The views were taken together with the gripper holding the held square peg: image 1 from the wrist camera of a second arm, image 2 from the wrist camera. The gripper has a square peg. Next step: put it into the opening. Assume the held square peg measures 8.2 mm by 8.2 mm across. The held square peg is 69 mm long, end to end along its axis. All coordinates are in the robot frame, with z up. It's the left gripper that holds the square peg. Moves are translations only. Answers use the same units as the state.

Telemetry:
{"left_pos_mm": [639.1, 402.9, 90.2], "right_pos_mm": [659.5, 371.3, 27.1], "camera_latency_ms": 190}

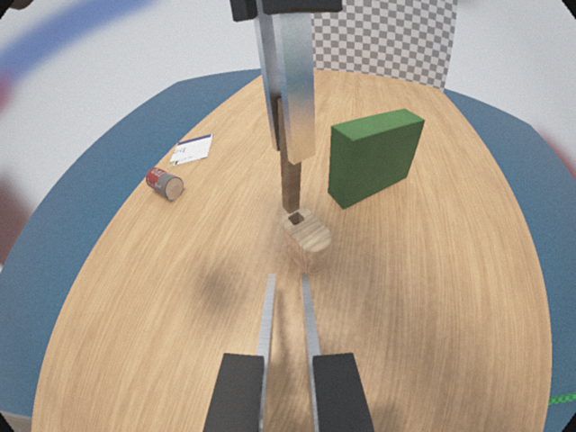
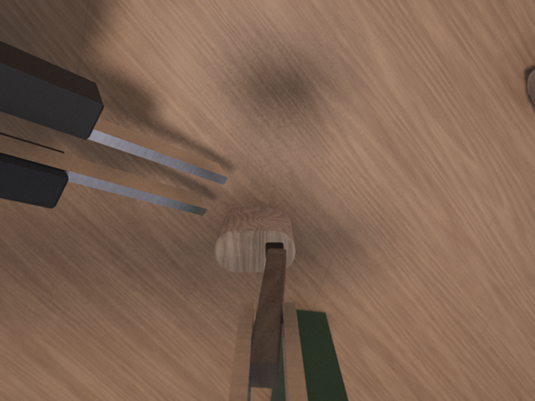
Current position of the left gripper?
[639.1, 402.9, 90.2]
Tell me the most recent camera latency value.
190 ms
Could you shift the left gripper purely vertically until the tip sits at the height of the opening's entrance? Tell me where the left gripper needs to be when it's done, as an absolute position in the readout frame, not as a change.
[639.1, 402.9, 78.3]
